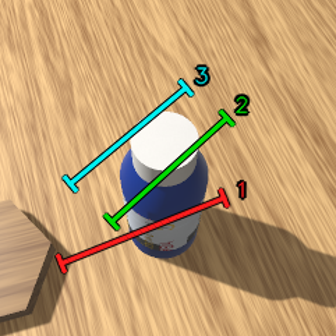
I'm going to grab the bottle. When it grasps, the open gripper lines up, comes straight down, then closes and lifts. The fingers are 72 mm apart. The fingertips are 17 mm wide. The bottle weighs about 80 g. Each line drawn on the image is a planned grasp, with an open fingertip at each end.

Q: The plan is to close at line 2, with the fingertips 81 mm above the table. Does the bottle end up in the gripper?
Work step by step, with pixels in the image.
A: Open fingertips: (111, 221) and (226, 118)
Way in: clear.
The fingers overlap it by 17 mm from their tips.
Width at the pads: 28 mm
Once gripped, the pads press on it head-on.
Weight: about 80 g
Center of mass: (163, 195), 5 mm horizontally from the middle of where it's gripped
The pads can hold that.
Answer: Yes
